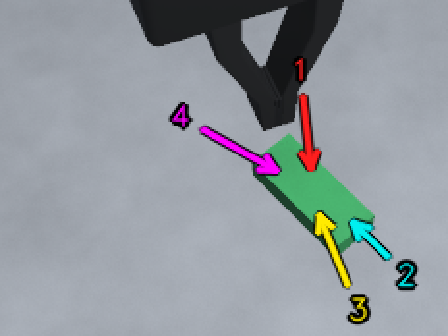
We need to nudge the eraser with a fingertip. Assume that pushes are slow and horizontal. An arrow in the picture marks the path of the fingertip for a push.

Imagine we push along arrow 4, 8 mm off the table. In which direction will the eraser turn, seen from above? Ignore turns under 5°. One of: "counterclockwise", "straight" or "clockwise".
straight

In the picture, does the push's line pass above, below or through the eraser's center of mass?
Through it

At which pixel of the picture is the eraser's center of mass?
(312, 194)

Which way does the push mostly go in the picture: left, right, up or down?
right

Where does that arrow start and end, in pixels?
From (203, 129) to (276, 170)
